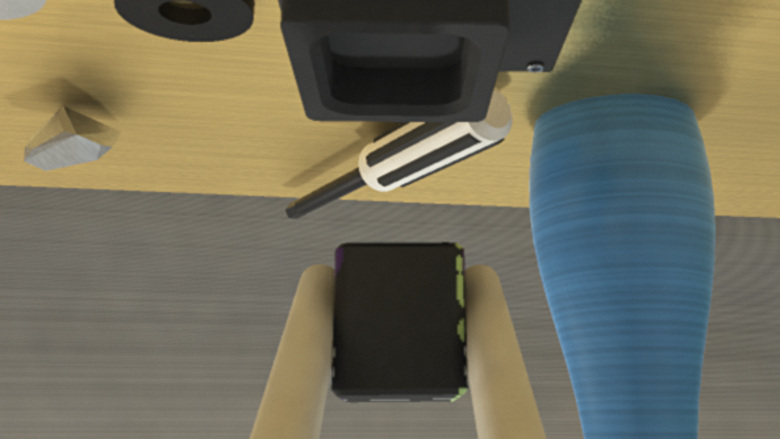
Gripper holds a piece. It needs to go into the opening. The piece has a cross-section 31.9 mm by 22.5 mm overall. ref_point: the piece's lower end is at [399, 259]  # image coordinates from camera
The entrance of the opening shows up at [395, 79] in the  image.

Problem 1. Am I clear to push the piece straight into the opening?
Yes. It's lined up and straight, so guide it straight in.
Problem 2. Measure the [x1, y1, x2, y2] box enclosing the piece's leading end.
[339, 242, 459, 273]
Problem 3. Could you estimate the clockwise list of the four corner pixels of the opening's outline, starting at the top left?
[316, 37], [474, 39], [460, 113], [332, 112]
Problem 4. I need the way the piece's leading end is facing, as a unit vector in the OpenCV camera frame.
[-0.01, -0.93, 0.36]
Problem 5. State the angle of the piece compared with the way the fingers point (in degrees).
58
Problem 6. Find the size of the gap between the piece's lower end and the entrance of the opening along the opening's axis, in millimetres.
37.9
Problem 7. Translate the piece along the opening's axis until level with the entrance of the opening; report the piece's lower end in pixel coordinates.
[401, 75]
